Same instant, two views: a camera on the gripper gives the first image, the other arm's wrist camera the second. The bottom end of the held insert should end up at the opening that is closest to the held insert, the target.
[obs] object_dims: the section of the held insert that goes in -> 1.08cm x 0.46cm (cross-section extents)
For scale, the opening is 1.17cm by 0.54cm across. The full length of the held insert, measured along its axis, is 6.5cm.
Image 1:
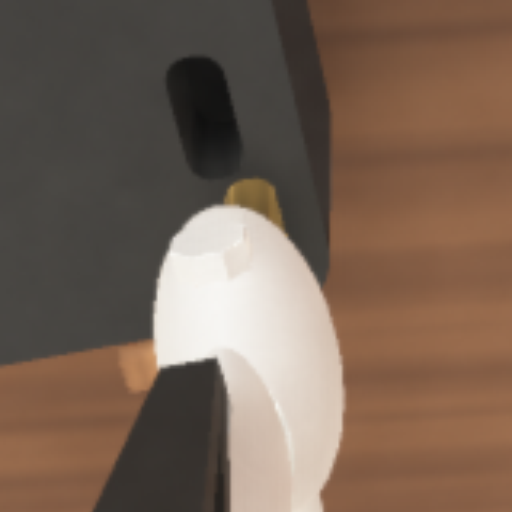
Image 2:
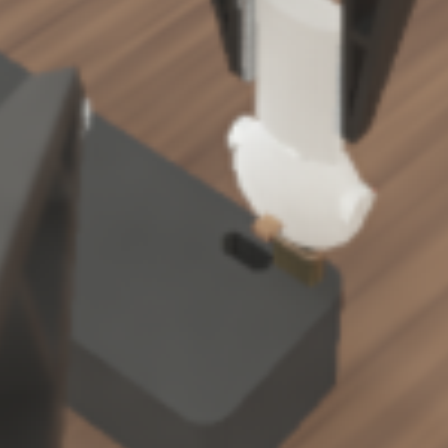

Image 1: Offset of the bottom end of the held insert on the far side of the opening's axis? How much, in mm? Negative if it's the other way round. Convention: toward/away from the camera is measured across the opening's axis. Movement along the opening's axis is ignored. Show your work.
Image 1: leading end at x=260, y=230, opening at x=205, y=119
Image 2: leading end at x=298, y=268, opening at x=245, y=251
Let g be the gap along the axis, d the offset away from image 1's camera, and s the offset to the right in image 1
s ≈ 6.0 mm
In image 1 it looks 9.0 mm out along the axis: 0.39 g + 0.92 d - 0.04 s = 9.0
In image 2 it looks -3.6 mm out along the axis: 0.6 g - 0.69 d + 0.4 s = -3.6
Solving: g = 1.0 mm, d = 9.6 mm
So: 9.6

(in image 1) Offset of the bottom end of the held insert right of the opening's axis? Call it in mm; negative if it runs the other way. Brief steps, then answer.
Leading end at x=260, y=230, opening at x=205, y=119
Gap along the axis ≈ 1.2 mm
Pushed straight in, it lands at x=260, y=224
Its miss has a component of 65.7 px right
Scale that way ≈ 11.0 px/mm
Offset = 65.7 / 11.0 = 6.0 mm
So: 6.0

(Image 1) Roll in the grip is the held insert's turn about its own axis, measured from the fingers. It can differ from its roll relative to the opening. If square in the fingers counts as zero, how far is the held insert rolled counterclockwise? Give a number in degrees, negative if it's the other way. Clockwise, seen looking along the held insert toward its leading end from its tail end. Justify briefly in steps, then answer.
Across its leading end, its midline runs from x=237, y=234 to x=283, y=226
Square in the fingers, that would run from x=237, y=234 to x=283, y=226
So it's rolled about 0°
So: 0

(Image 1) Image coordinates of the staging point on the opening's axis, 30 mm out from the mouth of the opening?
x=184, y=276

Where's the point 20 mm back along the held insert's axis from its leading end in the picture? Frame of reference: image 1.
x=252, y=337

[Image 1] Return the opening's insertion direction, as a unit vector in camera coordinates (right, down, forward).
[-0.02, -0.62, 0.78]

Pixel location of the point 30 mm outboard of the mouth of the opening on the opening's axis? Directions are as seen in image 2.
x=241, y=146

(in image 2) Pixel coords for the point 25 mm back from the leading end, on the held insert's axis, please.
x=299, y=182

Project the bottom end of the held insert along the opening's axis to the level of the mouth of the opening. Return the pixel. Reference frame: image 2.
x=298, y=272
